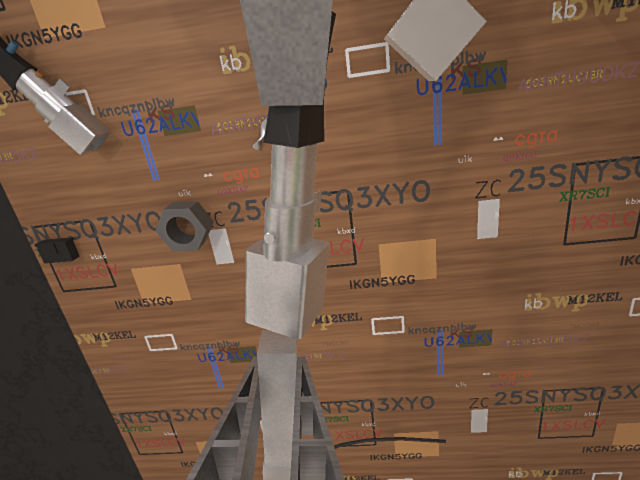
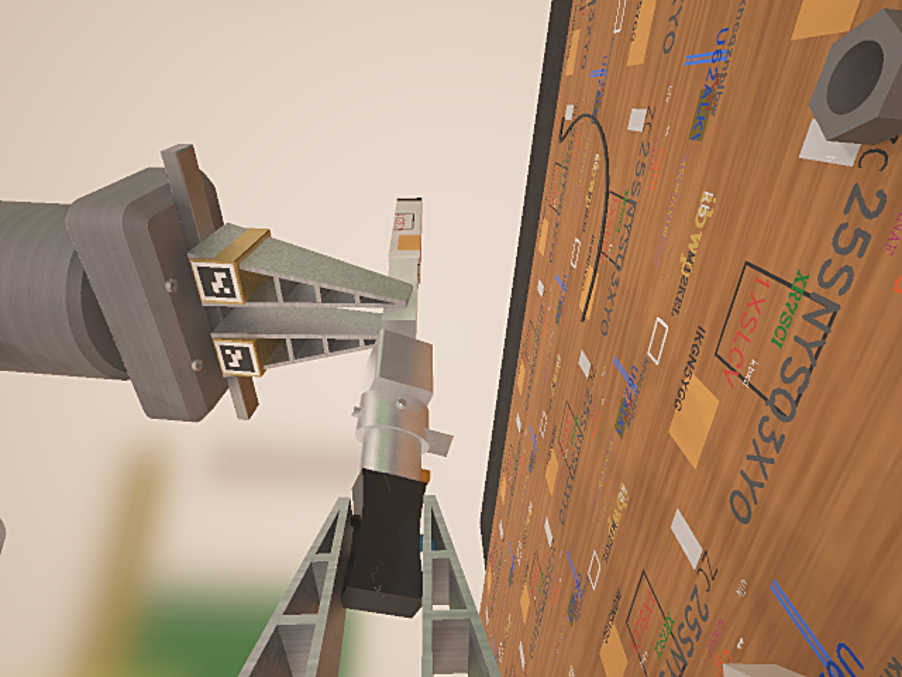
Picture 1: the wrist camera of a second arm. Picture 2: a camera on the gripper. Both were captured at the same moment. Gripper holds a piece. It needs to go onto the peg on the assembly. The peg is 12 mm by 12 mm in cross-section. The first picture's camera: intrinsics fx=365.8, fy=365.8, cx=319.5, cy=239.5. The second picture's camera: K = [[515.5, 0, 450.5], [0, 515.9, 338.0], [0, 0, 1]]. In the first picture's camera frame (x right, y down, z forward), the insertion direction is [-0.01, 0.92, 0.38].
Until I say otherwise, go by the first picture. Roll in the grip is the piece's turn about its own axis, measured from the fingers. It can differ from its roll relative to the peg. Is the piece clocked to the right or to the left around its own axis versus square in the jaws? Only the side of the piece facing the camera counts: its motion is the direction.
left

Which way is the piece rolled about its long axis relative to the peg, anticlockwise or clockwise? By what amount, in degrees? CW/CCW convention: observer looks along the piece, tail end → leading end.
clockwise, 23°

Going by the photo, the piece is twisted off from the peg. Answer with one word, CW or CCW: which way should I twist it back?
CCW

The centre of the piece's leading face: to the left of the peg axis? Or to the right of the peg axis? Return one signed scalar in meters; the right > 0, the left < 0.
0.0026

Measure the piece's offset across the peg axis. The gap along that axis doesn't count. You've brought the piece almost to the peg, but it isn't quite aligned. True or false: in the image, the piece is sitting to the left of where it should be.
False

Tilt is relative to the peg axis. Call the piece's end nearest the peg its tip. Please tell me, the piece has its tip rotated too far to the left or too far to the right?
Too far to the left.

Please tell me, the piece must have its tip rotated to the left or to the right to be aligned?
To the right.
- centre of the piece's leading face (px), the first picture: (285,315)
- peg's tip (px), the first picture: (277,341)
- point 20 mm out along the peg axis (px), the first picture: (275,287)
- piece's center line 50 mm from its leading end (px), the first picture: (295,156)
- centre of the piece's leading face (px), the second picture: (398,356)
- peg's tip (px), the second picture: (399,334)
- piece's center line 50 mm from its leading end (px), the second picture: (390,474)
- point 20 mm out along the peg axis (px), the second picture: (396,367)
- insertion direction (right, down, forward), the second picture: [-0.04, -0.55, 0.84]
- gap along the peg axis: 0.0099 m
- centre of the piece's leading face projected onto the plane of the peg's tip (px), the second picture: (399,340)
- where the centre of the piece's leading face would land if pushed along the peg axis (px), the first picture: (286,340)
